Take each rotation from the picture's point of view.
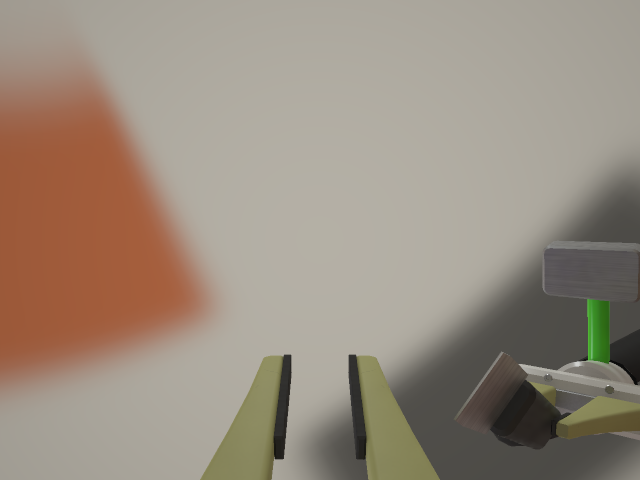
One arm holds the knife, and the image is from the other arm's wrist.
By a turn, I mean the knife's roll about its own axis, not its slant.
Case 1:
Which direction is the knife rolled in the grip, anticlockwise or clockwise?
clockwise
